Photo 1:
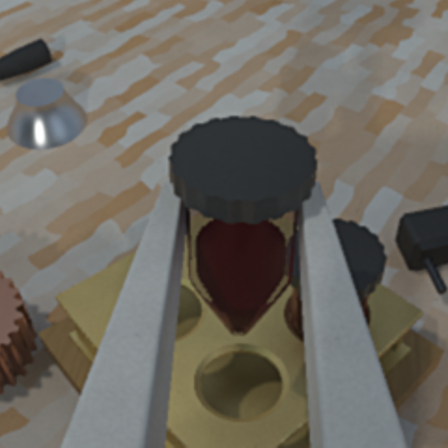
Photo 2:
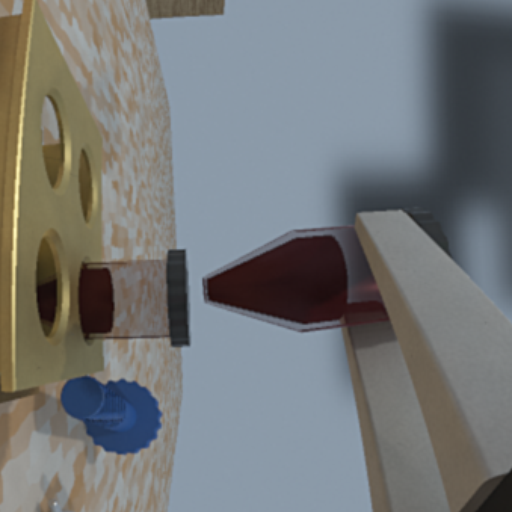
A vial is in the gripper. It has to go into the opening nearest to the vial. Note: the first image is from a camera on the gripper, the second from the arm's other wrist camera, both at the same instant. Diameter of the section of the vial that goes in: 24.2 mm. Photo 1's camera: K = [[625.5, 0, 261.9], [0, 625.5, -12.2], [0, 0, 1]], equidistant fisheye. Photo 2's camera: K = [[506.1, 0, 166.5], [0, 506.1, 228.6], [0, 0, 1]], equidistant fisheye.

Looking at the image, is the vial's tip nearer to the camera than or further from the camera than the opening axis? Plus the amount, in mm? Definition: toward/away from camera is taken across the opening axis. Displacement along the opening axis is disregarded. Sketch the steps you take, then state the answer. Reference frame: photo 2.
Photo 2: tip at [204, 290], opening at [54, 287]
Photo 1: tip at [239, 327], opening at [241, 381]
Let g be the gap along the axis, d the offset away from photo 2's camera, and s the offset downward in photo 2
s ≈ 2.0 mm
In photo 2 it looks 33.8 mm out along the axis: 0.96 g + 0.29 d = 33.8
In photo 1 it looks -0.2 mm across the axis (right is positive): 0.68 d + 0.74 s = -0.2
Solving: g = 36.0 mm, d = -2.5 mm
=> 2.5 mm nearer
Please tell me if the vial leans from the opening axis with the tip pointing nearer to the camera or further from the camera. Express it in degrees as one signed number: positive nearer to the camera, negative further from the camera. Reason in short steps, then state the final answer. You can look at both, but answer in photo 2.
Tip at [204, 290]
30 mm back along its center line: [328, 278]
If it were straight, that would be at [332, 282]
The difference has a component of 2.8 px further from the camera
At about 1.05 px/mm, that's 2.8 / 1.05 = 2.7 mm
Its rear end leans asin(2.7 / 30) = 5° that way, so its tip points nearer to the camera
=> 5
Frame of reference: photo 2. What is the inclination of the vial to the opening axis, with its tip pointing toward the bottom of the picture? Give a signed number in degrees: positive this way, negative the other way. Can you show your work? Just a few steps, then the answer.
Tip at [204, 290]
30 mm back along its center line: [328, 278]
If it were straight, that would be at [332, 282]
The difference has a component of 5.0 px toward the top of the picture
At about 4.24 px/mm, that's 5.0 / 4.24 = 1.2 mm
Its rear end leans asin(1.2 / 30) = 2° that way, so its tip points toward the bottom of the picture
=> 2
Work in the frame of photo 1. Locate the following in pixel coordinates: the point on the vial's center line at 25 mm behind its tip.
[240, 261]
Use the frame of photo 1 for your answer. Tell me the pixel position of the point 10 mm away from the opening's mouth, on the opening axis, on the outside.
[240, 365]
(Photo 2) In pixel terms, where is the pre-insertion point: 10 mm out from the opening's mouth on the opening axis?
[94, 285]
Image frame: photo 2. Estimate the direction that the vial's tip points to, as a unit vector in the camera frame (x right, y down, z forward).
[-1.00, 0.08, -0.03]
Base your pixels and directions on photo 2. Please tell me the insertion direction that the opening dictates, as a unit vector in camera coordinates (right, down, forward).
[-1.00, 0.05, 0.06]
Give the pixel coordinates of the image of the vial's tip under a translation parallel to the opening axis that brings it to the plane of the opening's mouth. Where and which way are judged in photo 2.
[51, 295]
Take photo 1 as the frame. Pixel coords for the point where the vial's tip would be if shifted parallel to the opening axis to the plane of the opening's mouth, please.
[241, 390]
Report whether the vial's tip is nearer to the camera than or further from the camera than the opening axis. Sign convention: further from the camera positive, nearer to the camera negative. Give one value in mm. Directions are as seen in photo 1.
-3.1
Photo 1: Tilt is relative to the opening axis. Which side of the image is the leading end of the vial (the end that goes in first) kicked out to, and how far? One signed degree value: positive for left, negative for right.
2°
